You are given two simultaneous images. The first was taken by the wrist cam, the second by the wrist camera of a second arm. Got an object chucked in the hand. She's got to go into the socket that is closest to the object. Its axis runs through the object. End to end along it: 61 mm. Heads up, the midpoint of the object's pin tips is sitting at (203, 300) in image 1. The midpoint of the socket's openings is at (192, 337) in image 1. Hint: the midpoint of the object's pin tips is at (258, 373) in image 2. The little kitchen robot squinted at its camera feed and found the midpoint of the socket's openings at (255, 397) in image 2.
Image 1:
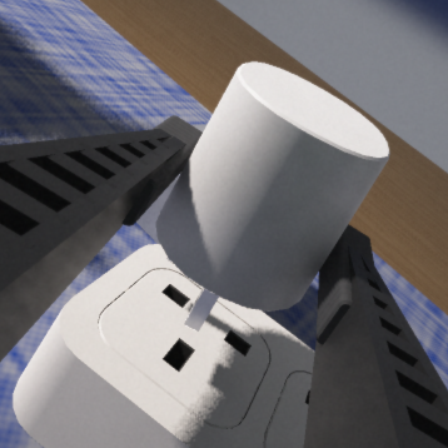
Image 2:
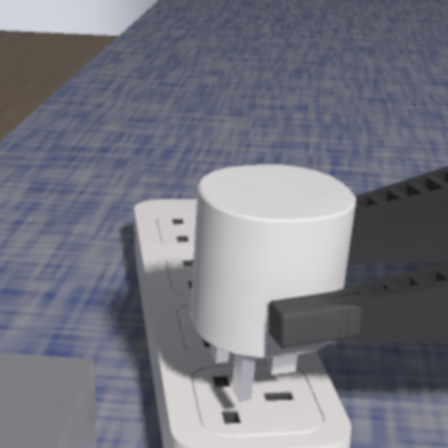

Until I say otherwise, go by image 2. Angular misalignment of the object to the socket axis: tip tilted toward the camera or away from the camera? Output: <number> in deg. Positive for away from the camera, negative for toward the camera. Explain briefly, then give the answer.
If it were straight, the object would be seen about 61° from end-on
It's seen about 58° from end-on
Its back end leans 61 - 58 = 3° toward the camera, so its tip points away from the camera
Answer: 3
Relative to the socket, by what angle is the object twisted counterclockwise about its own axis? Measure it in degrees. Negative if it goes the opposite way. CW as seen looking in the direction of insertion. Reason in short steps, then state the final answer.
Across its tip, its midline runs from (223, 377) to (292, 369)
Matched to the socket, that would run from (222, 373) to (294, 372)
So it's rolled about 10° counterclockwise
Answer: 10
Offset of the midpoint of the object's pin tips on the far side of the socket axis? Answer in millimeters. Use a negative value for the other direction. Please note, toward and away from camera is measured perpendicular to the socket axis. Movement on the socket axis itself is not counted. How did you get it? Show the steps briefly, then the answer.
Image 2: tip at (258, 373), socket at (255, 397)
Image 1: tip at (203, 300), socket at (192, 337)
Let g be the gap along the axis, d the offset away from image 2's camera, and s the offset to the right in image 2
s ≈ 0.6 mm
In image 2 it looks 7.5 mm out along the axis: 0.86 g + 0.51 d = 7.5
In image 1 it looks -3.0 mm across the axis (right is positive): 0.97 d - 0.24 s = -3.0
Solving: g = 10.5 mm, d = -2.9 mm
Answer: -2.9
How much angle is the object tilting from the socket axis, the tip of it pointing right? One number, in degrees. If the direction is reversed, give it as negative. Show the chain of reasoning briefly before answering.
Tip at (258, 373)
50 mm back along its center line: (273, 226)
If it were straight, that would be at (266, 222)
The difference has a component of 6.6 px right
At about 3.47 px/mm, that's 6.6 / 3.47 = 1.9 mm
Its back end leans asin(1.9 / 50) = 2° that way, so its tip points left
Answer: -2
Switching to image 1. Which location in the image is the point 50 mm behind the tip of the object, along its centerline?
(294, 143)
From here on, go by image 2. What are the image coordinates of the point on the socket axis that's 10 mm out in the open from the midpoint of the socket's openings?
(256, 370)
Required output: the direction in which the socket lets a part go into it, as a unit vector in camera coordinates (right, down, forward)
[-0.03, 0.90, 0.43]
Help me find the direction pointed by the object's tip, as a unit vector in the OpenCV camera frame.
[-0.06, 0.88, 0.47]
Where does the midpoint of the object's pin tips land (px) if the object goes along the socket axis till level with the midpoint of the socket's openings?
(257, 402)
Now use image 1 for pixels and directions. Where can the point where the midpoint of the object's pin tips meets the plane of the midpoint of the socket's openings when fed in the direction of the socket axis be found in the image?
(183, 330)
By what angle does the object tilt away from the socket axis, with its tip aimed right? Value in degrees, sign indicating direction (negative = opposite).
3
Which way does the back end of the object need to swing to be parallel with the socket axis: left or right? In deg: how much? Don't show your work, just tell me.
Right, 3 deg
